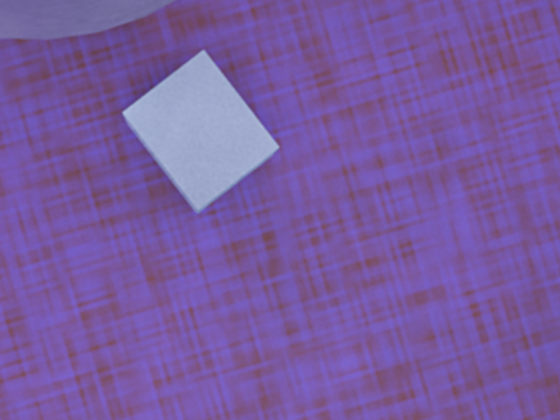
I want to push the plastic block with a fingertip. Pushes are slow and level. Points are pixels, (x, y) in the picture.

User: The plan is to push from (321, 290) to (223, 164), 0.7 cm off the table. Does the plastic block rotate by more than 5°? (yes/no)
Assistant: no

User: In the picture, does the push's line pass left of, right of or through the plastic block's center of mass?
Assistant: Through it

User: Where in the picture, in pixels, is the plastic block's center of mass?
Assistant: (200, 135)
